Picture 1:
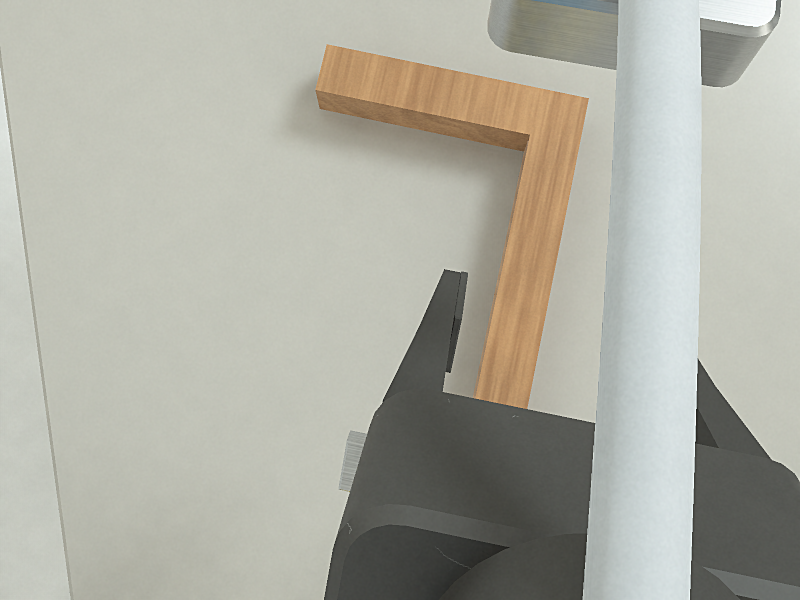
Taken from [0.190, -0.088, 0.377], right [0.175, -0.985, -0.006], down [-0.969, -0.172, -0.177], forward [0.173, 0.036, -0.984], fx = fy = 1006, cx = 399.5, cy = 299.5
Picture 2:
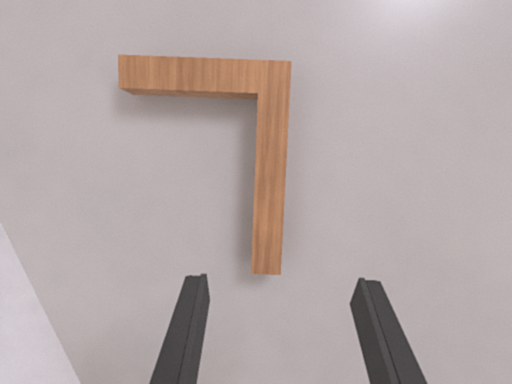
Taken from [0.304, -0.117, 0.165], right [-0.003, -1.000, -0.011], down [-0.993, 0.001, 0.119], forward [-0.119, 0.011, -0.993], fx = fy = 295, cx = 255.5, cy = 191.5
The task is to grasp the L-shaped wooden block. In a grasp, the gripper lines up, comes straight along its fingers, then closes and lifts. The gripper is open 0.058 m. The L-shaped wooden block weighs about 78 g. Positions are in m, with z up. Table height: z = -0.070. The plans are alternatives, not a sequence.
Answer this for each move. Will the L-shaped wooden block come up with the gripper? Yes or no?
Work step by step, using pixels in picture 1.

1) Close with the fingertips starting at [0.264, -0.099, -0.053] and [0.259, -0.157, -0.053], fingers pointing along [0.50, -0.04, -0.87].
Open fingertips: [459, 315] and [590, 348]
Their height above the table: 0.017 m
Way in: clear.
The fingers overlap it by 0.012 m from their tips.
Width at the pads: 0.022 m
Once gripped, the pads press on it head-on.
Weight: about 78 g
Center of mass: [487, 198]
The pads can hold that.
Answer: Yes

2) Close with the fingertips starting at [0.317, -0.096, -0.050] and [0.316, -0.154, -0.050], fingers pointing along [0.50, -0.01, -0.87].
Open fingertips: [472, 194] and [603, 219]
Their height above the table: 0.020 m
Way in: clear.
The fingers overlap it by 0.009 m from their tips.
Width at the pads: 0.021 m
Once gripped, the pads press on it head-on.
Weight: about 78 g
Center of mass: [487, 198]
The pads can hold that.
Answer: Yes

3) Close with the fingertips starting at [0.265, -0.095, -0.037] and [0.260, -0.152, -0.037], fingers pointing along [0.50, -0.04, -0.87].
Open fingertips: [451, 305] and [587, 338]
Their height above the table: 0.033 m
Way in: clear.
Between the pads: nothing. They close 0.006 m short of it.
Answer: No

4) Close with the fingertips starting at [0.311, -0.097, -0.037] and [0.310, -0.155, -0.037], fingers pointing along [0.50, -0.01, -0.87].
Open fingertips: [474, 199] and [609, 225]
Their height above the table: 0.033 m
Way in: clear.
Between the pads: nothing. They close 0.006 m short of it.
Answer: No
